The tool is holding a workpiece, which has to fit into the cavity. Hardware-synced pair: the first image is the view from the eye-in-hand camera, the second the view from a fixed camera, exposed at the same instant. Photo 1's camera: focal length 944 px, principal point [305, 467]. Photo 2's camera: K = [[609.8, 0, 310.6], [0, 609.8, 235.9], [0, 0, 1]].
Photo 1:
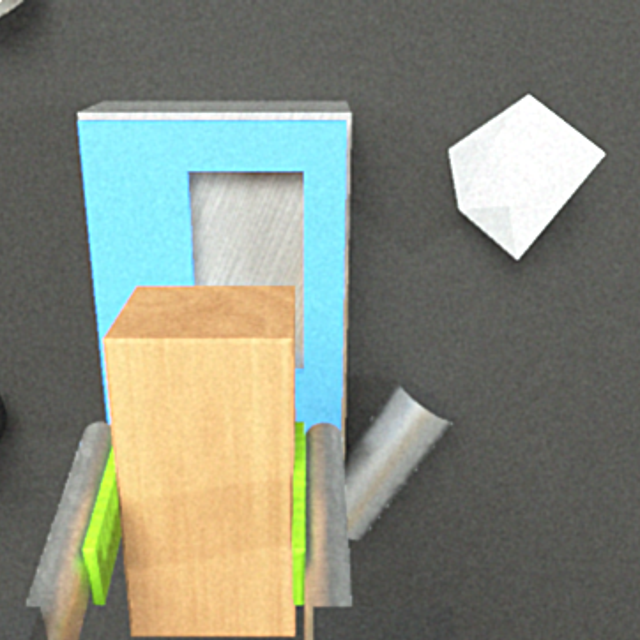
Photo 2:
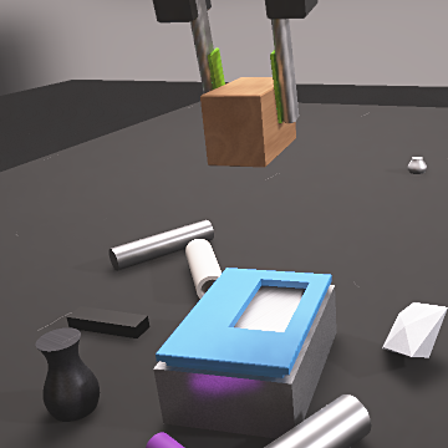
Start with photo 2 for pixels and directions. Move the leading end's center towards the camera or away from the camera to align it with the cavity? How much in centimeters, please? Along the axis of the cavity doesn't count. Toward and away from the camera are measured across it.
away, 0.47 cm
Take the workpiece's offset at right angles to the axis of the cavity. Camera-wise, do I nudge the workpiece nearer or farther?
farther
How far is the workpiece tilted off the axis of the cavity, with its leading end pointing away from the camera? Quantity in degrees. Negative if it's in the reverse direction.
0
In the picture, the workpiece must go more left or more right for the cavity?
More right
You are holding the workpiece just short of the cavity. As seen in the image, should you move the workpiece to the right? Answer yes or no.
Yes
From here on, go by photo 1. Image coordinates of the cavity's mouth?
[248, 277]
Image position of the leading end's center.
[221, 422]
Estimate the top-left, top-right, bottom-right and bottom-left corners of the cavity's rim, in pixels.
[186, 171], [304, 171], [304, 373], [197, 373]
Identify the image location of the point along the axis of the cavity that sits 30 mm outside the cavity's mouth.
[240, 310]
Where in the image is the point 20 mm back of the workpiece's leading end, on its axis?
[211, 470]
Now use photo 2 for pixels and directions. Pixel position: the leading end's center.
[255, 151]
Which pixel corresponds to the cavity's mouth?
[271, 303]
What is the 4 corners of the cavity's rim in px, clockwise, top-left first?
[260, 278], [309, 282], [283, 332], [228, 327]
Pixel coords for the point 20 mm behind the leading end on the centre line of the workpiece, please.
[251, 108]
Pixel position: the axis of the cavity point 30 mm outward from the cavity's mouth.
[267, 251]
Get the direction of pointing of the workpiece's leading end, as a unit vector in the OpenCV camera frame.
[0.04, 0.92, 0.39]
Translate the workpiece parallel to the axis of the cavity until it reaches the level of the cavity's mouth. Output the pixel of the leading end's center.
[268, 307]
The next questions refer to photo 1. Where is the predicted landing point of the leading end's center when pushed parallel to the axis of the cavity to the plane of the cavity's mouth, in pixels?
[248, 295]
